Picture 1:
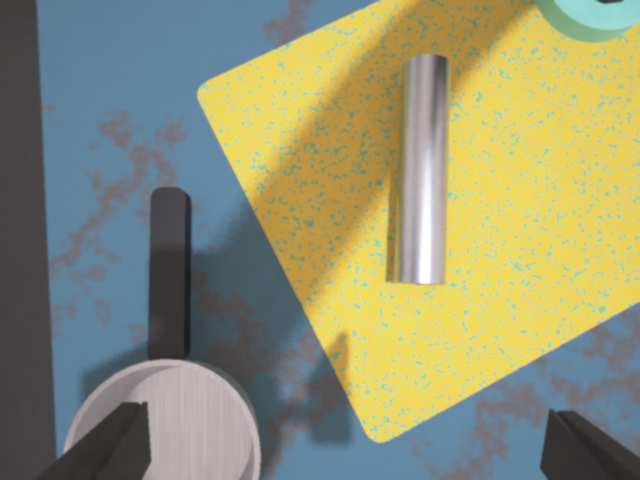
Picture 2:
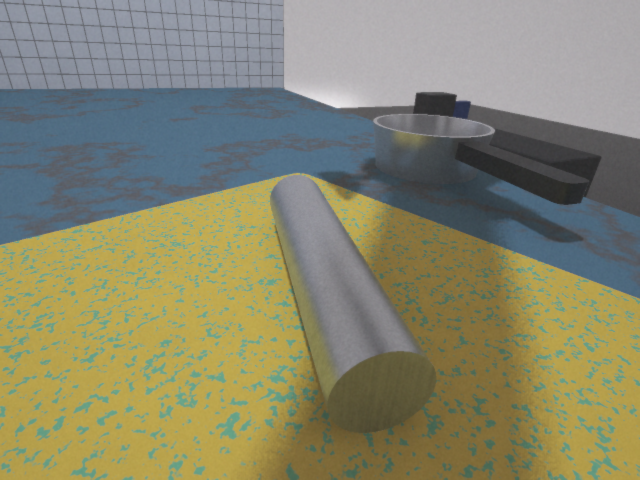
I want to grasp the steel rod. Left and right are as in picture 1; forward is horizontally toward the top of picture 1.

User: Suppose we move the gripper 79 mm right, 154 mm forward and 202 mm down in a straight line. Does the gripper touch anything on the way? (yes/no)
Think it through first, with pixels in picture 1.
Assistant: Path of the gripper's tip: (348, 435) to (427, 136)
Height above the table: 199 mm to -2 mm
After 260 mm, a finger hits the table at (492, 151).
Answer: yes
